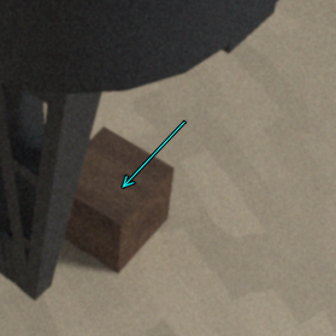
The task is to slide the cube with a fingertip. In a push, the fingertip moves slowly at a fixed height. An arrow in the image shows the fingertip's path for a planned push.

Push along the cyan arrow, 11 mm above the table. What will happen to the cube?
It slides along with almost no turn.
